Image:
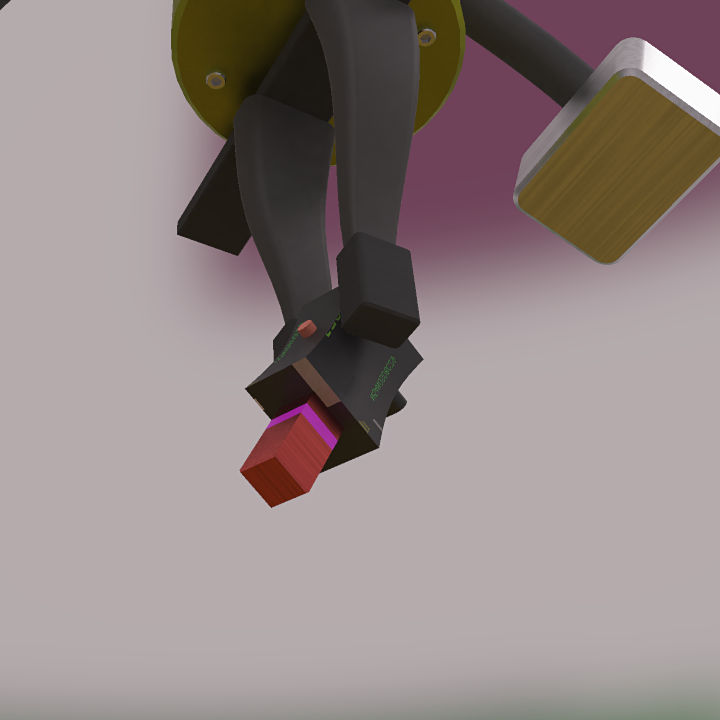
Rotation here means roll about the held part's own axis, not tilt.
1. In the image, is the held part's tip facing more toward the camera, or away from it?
Toward

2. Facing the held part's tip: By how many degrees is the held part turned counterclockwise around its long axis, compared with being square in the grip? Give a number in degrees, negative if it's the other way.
-19

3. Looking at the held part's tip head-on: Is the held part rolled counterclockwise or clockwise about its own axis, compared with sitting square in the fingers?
Clockwise
